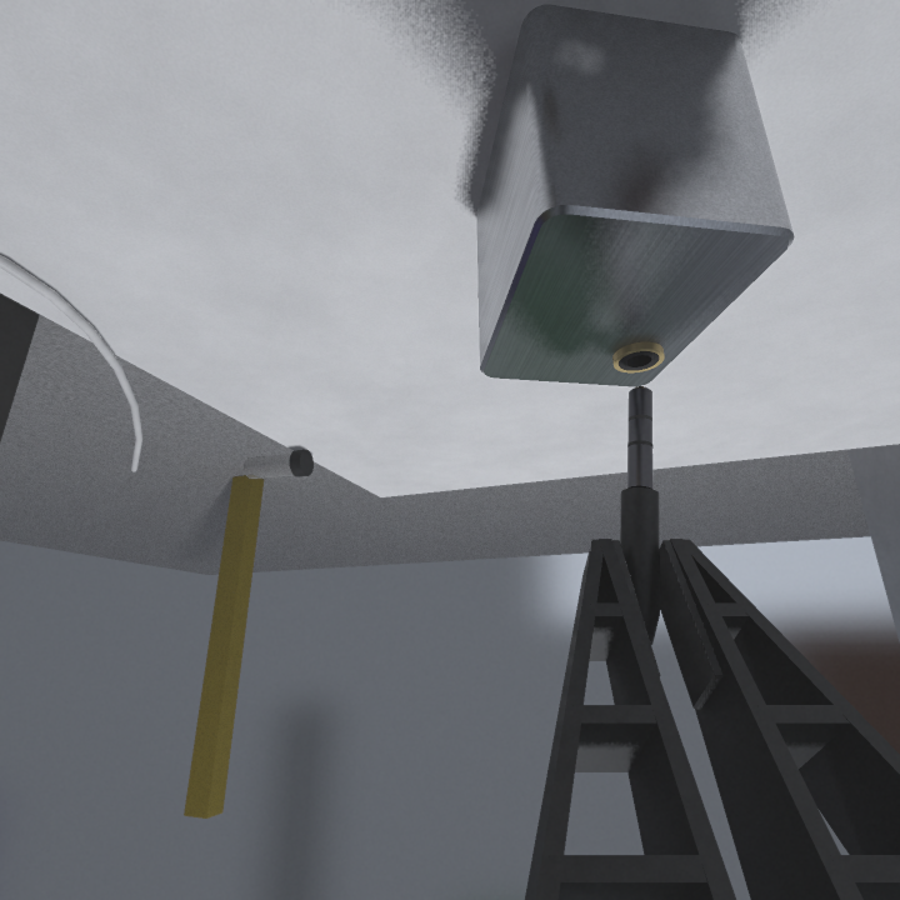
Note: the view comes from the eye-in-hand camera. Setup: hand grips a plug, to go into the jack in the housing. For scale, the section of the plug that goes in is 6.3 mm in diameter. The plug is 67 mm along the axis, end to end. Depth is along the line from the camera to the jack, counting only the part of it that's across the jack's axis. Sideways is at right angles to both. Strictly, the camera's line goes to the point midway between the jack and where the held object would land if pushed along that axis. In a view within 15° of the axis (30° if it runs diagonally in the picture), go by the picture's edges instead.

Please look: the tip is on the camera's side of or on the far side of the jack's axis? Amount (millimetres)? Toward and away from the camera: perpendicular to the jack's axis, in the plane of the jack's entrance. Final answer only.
1.6 mm to the far side
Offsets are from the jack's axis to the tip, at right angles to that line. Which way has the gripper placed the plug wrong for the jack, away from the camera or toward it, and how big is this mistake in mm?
Away from the camera, 1.6 mm.
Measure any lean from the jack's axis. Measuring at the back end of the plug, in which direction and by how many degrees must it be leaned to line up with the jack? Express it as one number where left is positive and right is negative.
-6.7°
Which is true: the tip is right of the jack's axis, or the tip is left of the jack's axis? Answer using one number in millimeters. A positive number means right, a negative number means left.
-0.6
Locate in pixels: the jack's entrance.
(638, 361)
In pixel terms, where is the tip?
(640, 390)
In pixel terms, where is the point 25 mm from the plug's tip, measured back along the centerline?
(639, 474)
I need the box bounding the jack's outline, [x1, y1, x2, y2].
[626, 355, 651, 367]
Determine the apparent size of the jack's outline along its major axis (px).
26
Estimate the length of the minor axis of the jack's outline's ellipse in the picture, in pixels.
11
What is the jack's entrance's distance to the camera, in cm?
16.4 cm
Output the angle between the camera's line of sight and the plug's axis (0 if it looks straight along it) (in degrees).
62.5
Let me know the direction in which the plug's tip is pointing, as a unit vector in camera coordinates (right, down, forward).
[0.13, -0.93, 0.35]
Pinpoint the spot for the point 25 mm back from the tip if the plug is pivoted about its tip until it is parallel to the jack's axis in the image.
(652, 475)
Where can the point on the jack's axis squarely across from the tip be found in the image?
(642, 387)
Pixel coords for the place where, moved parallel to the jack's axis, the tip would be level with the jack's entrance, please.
(637, 364)
